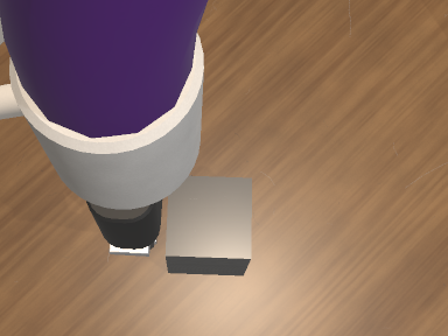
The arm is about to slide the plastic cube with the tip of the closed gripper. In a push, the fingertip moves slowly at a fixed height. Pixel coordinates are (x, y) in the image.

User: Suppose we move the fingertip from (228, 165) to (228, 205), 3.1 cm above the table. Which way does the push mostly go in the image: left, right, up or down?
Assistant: down

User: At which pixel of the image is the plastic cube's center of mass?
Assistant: (208, 227)

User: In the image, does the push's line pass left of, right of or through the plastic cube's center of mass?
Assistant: Right of it

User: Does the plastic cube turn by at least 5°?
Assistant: Yes.
